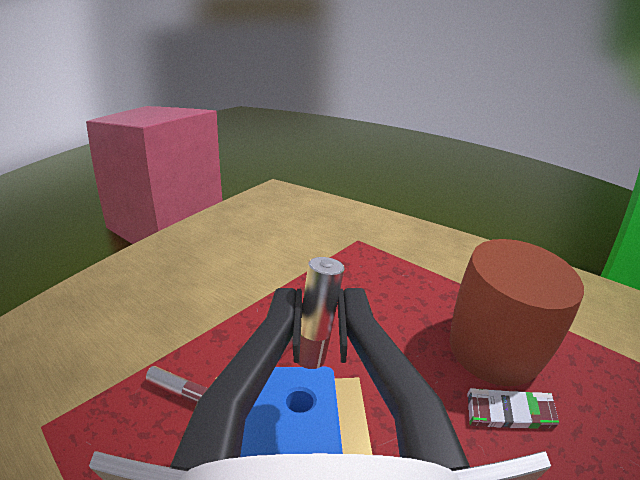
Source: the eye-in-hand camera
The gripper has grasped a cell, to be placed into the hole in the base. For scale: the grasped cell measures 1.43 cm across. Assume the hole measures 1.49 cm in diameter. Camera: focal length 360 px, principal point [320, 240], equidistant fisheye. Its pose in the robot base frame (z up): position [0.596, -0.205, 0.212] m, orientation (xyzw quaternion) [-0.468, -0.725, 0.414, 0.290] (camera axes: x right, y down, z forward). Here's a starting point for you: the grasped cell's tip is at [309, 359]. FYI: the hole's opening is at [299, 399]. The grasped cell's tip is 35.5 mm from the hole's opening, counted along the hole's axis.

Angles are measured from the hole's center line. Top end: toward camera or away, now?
away
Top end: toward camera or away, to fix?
toward
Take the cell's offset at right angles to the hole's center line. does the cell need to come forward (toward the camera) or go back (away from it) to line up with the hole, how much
back, 2 mm
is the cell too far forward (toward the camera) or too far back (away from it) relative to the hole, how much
too far forward, 2 mm
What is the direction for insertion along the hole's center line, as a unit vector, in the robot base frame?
[0.00, 0.00, -1.00]
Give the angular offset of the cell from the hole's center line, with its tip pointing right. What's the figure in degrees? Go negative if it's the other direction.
-6.7
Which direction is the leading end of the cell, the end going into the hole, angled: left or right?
left
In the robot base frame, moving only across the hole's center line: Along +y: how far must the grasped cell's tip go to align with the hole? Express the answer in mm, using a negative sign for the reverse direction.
-5
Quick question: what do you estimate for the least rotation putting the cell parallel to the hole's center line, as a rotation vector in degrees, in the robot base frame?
[4, 8, 0]
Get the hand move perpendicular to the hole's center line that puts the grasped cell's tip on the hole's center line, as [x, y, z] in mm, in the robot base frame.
[0.6, -5.1, 0.0]
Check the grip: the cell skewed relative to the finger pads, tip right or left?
Left
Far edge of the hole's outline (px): [299, 389]
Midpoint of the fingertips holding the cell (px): [319, 297]
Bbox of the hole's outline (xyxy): [285, 389, 313, 410]
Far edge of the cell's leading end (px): [309, 349]
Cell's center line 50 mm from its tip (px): [326, 264]
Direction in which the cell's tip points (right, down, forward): [-0.15, 0.91, 0.40]
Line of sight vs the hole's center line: 35.2°
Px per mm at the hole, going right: 1.9
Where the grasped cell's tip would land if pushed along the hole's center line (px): [308, 402]
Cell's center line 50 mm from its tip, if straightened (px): [312, 270]
